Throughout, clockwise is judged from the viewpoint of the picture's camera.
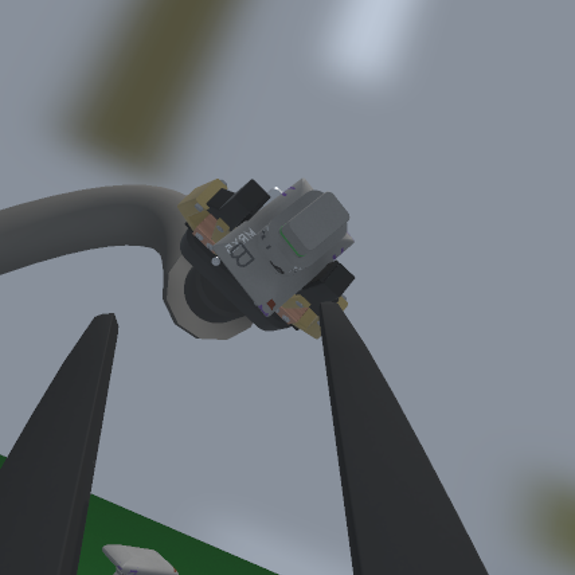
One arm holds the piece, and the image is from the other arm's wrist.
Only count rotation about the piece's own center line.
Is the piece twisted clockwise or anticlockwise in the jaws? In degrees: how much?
Clockwise, 9 degrees
